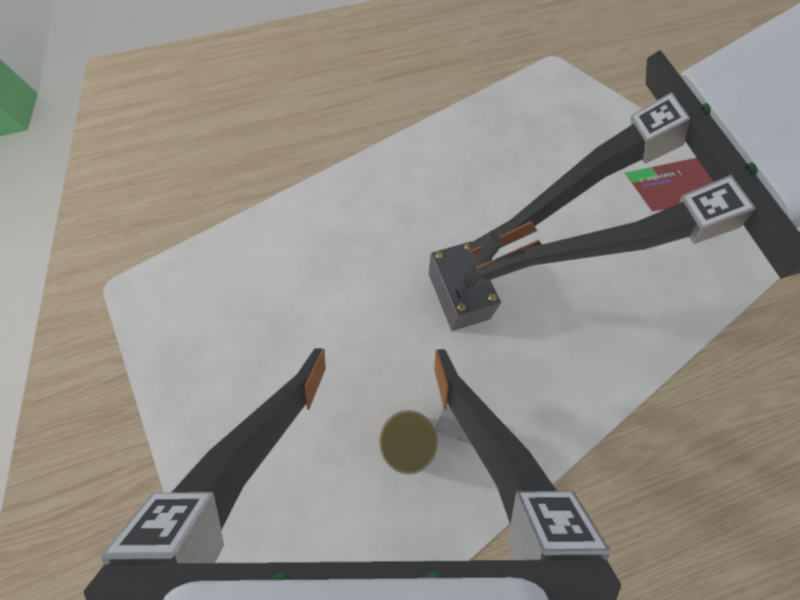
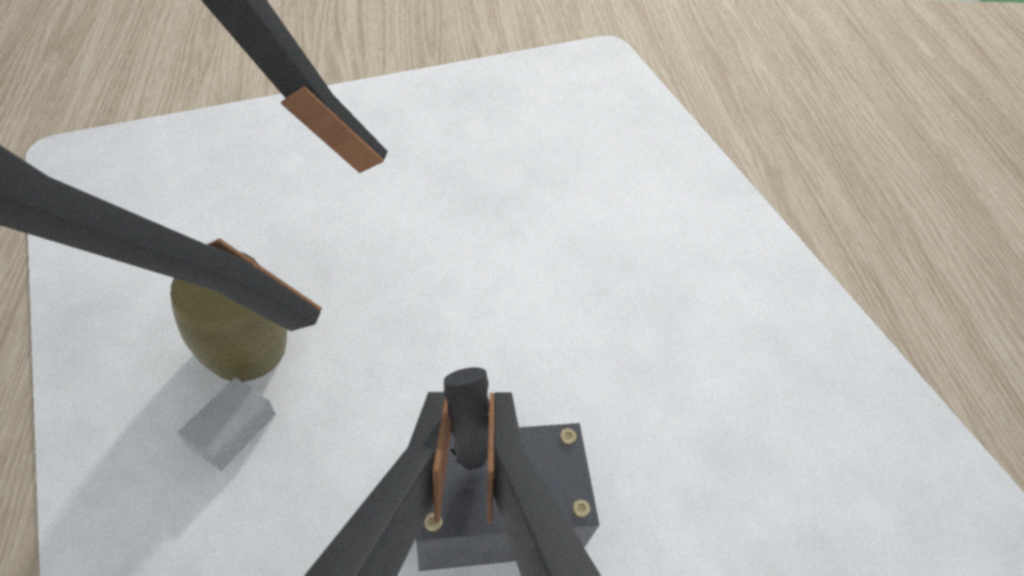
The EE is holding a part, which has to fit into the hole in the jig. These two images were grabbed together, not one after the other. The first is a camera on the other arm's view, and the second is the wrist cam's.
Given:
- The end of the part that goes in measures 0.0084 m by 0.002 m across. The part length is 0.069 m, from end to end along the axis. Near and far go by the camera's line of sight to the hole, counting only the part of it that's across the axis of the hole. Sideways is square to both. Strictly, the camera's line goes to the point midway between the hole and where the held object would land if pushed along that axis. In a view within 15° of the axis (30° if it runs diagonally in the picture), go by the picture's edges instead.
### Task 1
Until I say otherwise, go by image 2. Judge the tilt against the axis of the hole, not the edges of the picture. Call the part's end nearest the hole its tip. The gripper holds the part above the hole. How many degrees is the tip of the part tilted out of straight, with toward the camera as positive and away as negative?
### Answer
-3°

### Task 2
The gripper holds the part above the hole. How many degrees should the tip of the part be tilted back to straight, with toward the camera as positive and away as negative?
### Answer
+3°

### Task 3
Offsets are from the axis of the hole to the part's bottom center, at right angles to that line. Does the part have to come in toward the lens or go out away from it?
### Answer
out

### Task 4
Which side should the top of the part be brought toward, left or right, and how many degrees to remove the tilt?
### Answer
Right, 4°

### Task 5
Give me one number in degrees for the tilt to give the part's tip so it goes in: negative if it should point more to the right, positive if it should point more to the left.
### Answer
+4°
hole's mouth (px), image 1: (458, 293)
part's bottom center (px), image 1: (466, 285)
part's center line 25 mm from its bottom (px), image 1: (474, 271)
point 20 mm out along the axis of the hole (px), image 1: (462, 281)
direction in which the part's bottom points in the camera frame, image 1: [-0.03, 0.34, 0.94]
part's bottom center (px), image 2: (475, 467)
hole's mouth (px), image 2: (463, 451)
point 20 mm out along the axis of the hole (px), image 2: (465, 426)
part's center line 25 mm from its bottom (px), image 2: (472, 440)
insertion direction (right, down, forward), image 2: [-0.09, 0.59, 0.80]
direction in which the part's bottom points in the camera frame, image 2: [-0.01, 0.55, 0.83]
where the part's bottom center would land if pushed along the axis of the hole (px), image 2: (474, 470)
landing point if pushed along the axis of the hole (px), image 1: (465, 287)

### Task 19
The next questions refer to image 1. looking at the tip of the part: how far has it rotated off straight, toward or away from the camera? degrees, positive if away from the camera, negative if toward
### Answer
+2°

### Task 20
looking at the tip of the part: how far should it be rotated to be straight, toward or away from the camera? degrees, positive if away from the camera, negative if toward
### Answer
-2°

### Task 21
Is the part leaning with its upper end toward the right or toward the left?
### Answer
Its upper end is leaning toward the right.

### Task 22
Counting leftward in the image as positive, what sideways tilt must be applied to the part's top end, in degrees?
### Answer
5°
